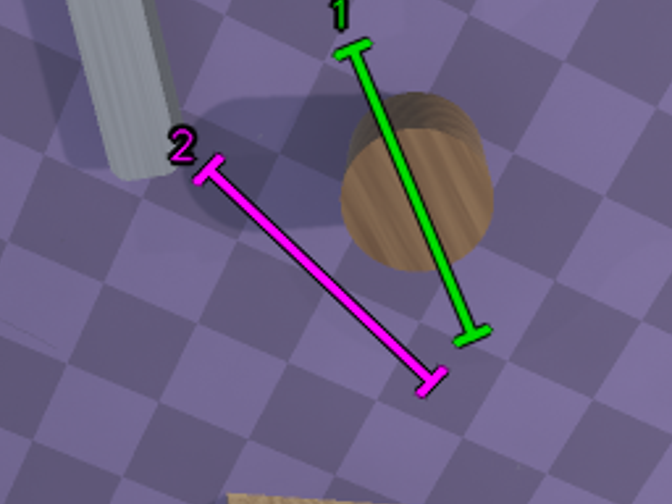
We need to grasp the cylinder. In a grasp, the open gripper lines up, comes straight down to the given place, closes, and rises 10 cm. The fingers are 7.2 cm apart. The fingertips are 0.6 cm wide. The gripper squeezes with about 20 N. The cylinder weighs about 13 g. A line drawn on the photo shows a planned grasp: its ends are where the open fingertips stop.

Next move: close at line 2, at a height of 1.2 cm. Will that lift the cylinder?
No
